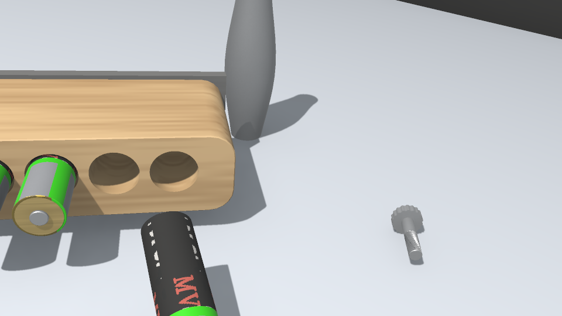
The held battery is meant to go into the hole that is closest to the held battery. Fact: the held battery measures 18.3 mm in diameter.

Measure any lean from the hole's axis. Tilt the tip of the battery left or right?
Right
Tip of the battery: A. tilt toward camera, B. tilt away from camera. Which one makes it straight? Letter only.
B
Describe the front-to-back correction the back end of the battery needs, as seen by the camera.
Leaning toward the camera
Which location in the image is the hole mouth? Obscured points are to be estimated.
(174, 171)
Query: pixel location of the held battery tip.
(166, 227)
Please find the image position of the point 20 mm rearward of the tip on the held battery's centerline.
(177, 273)
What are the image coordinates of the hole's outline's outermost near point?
(173, 151)
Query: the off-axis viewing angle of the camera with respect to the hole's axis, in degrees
32
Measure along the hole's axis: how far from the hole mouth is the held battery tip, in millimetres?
36.8 mm
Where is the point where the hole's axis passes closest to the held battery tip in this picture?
(177, 226)
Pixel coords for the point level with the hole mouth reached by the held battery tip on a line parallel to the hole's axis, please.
(165, 172)
